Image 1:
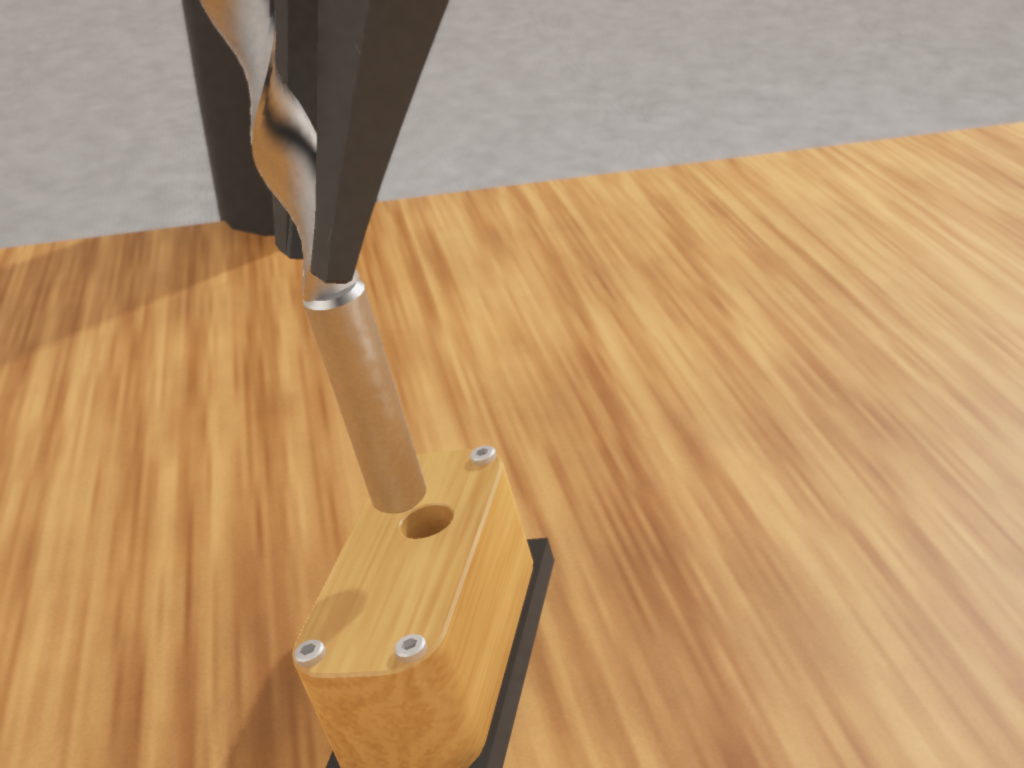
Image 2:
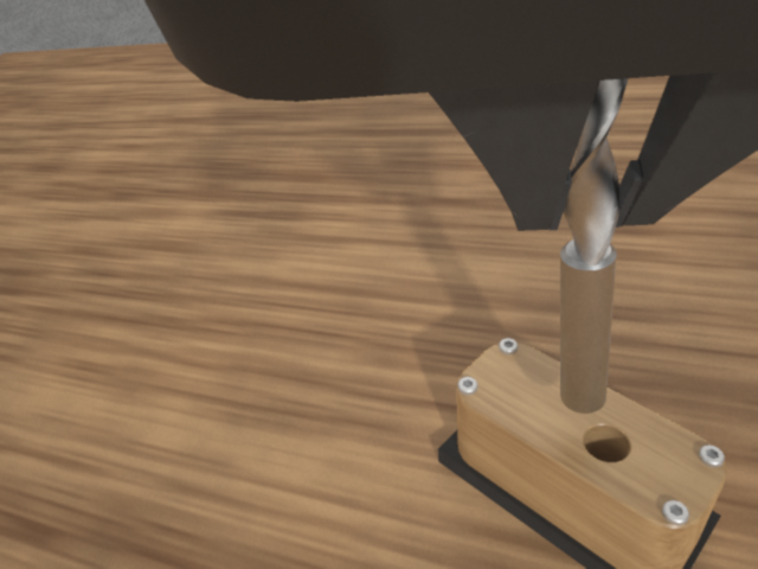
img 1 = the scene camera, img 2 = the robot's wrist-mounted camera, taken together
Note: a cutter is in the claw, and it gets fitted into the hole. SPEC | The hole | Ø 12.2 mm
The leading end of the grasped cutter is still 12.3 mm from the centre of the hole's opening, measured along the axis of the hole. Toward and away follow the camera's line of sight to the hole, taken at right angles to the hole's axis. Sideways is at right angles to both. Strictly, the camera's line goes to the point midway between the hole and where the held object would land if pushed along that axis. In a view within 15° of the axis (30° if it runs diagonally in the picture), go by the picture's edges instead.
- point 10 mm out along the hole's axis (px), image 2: (611, 419)
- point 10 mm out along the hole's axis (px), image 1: (413, 483)
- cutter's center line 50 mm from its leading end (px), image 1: (333, 293)
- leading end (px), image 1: (400, 498)
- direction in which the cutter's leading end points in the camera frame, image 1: [0.20, 0.82, 0.54]
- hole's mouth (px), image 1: (426, 520)
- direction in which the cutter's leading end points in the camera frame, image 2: [0.18, 0.76, 0.63]
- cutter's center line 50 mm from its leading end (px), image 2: (588, 253)
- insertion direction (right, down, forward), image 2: [0.09, 0.77, 0.64]
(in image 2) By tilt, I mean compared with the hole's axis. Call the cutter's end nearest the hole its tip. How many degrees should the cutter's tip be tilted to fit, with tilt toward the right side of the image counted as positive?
-4.6°
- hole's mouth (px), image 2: (606, 442)
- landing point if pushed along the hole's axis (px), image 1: (417, 544)
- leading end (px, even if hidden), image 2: (583, 398)
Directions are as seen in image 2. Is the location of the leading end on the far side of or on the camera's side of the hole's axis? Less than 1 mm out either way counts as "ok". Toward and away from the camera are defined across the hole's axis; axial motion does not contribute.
far side
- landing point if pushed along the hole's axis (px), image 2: (578, 426)
